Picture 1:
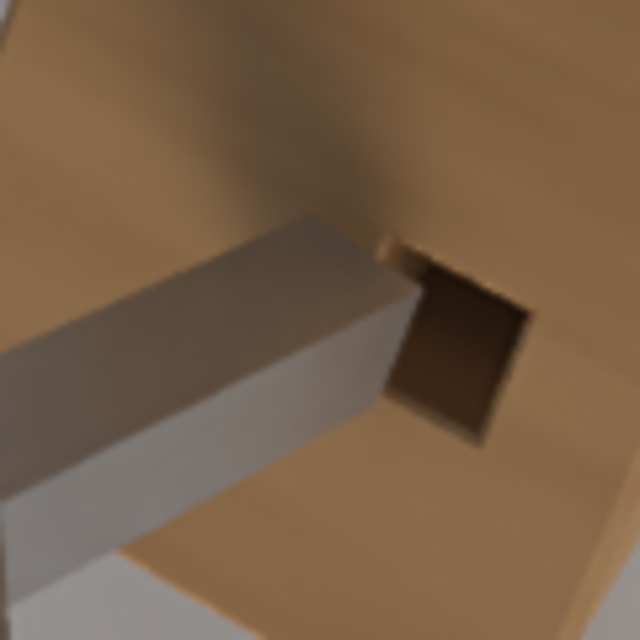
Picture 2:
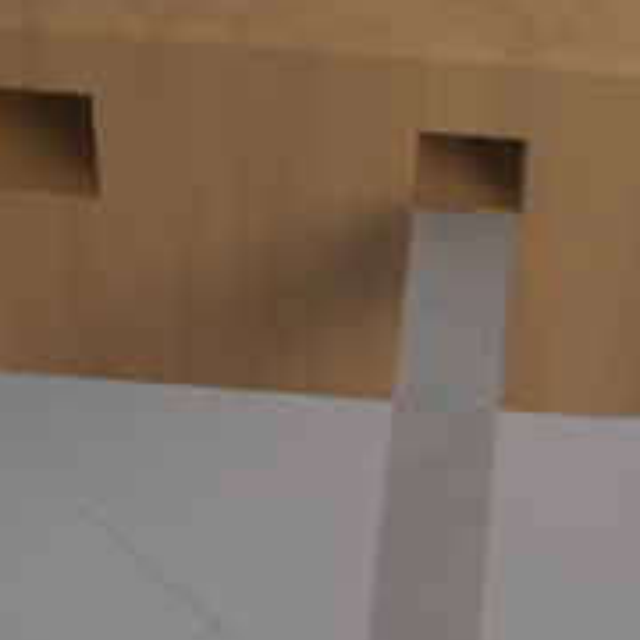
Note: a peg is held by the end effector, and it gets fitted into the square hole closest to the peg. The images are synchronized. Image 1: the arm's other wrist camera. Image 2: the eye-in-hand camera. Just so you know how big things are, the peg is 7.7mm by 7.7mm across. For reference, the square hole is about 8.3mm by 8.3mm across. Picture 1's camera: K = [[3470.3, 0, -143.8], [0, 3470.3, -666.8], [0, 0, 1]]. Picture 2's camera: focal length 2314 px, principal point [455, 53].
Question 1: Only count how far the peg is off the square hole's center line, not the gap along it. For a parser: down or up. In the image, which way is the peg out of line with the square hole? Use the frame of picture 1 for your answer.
up
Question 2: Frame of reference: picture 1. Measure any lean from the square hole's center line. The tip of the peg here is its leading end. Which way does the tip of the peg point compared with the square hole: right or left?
Right
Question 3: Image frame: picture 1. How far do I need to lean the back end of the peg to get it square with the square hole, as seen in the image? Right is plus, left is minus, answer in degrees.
11°
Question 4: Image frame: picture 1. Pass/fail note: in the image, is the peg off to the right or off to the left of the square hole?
Off to the left
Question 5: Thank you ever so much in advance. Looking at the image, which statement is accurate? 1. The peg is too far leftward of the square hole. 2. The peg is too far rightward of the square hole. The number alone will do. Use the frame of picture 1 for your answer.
1
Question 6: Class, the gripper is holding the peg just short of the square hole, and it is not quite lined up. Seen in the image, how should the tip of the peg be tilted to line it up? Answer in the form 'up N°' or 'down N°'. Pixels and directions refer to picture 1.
up 4°
